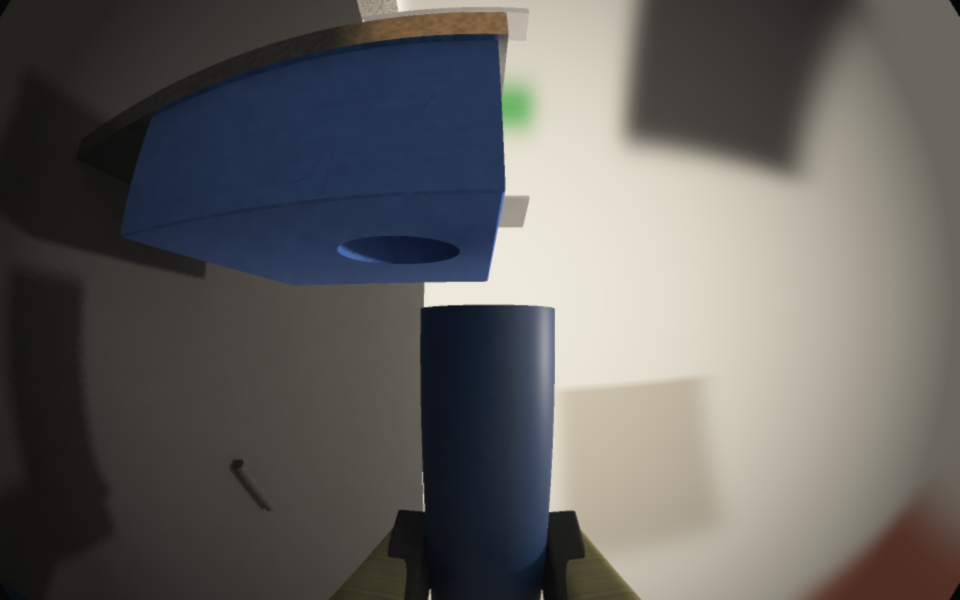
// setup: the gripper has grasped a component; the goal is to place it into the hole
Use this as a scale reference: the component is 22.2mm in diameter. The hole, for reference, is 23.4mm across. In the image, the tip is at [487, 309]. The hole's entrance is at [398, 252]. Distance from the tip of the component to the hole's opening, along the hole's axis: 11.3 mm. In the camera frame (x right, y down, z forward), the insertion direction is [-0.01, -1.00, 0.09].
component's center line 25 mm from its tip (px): [487, 454]
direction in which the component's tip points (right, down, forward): [0.00, -1.00, 0.09]
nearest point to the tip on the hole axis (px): [397, 312]
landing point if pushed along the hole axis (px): [486, 243]
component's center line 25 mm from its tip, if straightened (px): [489, 454]

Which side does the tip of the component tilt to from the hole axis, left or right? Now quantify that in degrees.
1 degree right

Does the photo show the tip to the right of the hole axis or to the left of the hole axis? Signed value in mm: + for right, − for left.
15.8

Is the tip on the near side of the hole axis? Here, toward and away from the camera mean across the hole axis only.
yes

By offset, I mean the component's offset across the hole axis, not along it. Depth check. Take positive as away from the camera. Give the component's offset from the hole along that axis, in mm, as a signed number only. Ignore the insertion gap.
-7.3
